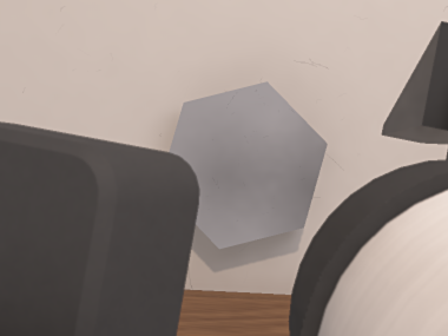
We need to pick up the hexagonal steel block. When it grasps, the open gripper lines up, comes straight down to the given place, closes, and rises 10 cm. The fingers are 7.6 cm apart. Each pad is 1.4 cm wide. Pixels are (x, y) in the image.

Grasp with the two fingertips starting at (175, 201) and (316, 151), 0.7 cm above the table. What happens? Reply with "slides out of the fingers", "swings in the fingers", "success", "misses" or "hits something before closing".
hits something before closing
